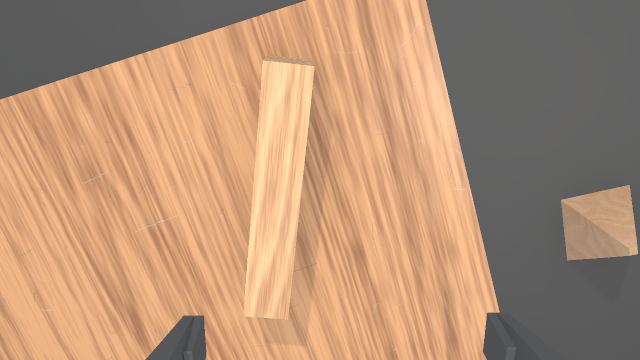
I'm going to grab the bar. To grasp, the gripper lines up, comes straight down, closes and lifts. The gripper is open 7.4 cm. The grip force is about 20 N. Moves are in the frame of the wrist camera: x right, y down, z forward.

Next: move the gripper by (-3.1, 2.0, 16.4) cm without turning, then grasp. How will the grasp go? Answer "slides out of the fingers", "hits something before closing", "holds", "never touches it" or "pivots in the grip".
holds
